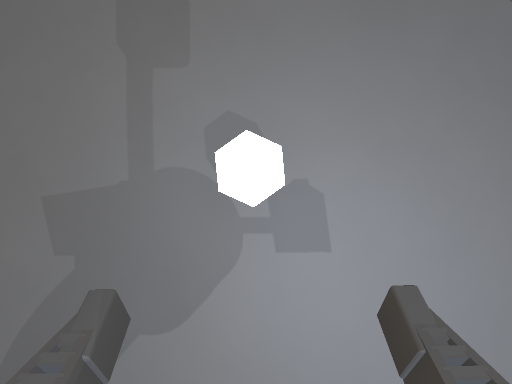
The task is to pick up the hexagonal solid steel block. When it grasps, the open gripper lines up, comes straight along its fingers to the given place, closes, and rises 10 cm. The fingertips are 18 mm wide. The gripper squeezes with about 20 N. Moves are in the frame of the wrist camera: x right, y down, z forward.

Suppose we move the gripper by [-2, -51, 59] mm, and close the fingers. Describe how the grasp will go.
It's held firmly, and lifts cleanly.
